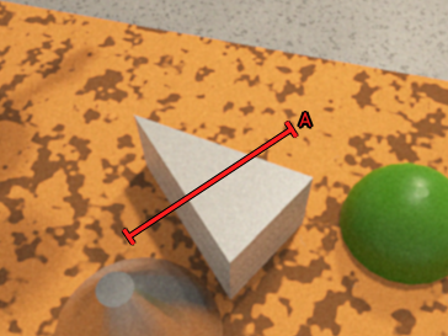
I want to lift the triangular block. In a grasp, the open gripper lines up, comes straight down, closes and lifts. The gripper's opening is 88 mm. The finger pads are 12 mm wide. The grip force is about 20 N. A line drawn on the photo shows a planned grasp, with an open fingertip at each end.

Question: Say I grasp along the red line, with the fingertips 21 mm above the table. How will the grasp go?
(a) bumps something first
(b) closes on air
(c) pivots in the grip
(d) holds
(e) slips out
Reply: d
